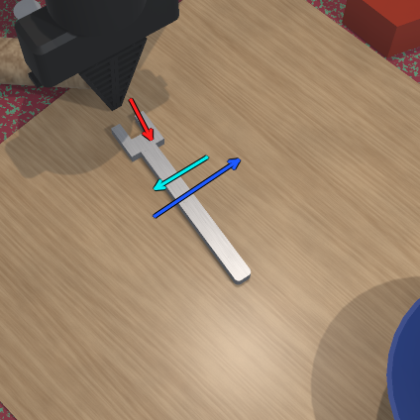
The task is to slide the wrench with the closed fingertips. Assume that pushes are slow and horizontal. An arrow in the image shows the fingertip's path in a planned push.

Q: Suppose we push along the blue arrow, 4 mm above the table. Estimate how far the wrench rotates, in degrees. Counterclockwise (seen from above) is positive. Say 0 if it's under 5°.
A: 42
